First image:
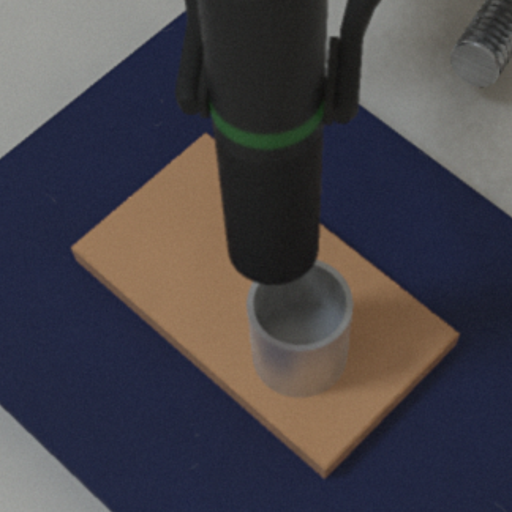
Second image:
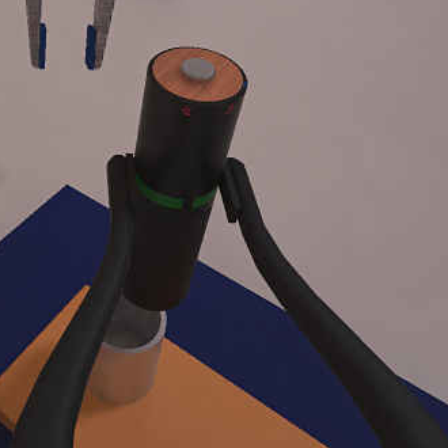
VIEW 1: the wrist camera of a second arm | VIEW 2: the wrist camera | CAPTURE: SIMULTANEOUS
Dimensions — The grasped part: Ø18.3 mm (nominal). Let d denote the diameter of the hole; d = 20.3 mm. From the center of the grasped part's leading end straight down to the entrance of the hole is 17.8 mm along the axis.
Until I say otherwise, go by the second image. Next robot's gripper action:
Swing the grasped part's back end 4 deg farther from the camera, pivoting on its tip. Shift the grasped part 6 mm left and 1 mm farther from the camera. Then push it straight in.
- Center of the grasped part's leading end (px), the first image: (273, 248)
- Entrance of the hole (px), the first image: (299, 303)
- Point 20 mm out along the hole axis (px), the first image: (299, 252)
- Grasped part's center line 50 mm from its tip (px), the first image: (264, 42)
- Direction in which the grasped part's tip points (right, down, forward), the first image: [0.00, 0.39, 0.92]
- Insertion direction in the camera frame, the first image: [0.01, 0.32, 0.95]
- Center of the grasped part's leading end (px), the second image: (152, 279)
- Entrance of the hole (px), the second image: (124, 314)
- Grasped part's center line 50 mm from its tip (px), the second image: (184, 133)
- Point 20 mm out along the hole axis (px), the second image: (130, 266)
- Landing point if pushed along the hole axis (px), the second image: (144, 321)
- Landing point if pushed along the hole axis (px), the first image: (275, 293)

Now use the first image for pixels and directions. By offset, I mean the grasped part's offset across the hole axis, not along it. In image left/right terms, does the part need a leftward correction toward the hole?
No
